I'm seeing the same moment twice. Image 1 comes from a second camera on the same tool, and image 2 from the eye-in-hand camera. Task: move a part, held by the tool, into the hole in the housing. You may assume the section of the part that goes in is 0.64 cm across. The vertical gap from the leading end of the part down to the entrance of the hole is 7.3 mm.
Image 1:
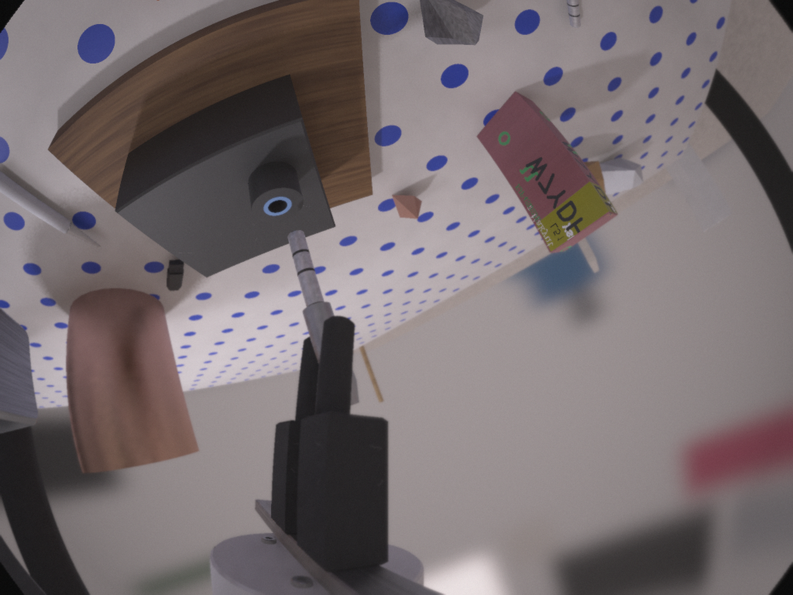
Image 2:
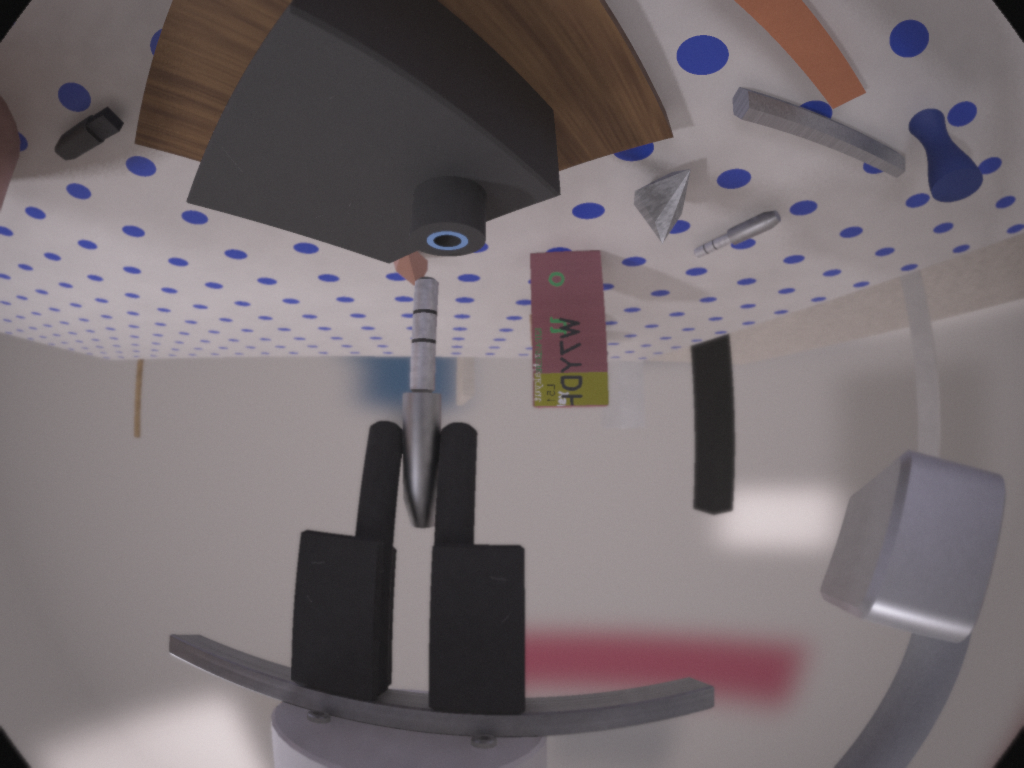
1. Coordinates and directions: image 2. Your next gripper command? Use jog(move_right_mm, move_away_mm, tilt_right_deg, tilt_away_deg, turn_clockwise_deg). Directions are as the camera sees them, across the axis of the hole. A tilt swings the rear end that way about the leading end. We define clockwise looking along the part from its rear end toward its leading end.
jog(4.7, -8.7, 1, -1, 0)
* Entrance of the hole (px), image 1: (277, 206)
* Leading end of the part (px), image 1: (295, 233)
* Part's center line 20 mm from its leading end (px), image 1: (308, 281)
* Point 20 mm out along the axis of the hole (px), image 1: (288, 253)
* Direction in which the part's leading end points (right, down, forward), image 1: [-0.36, -0.90, 0.24]
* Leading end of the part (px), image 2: (427, 279)
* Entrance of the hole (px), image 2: (447, 241)
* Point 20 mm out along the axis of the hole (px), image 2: (444, 317)
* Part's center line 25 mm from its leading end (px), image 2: (422, 373)
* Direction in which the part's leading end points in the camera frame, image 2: [0.00, -1.00, 0.08]
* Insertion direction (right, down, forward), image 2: [-0.01, -1.00, 0.10]
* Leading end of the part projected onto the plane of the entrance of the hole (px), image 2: (428, 254)
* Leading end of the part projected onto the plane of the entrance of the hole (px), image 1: (291, 217)
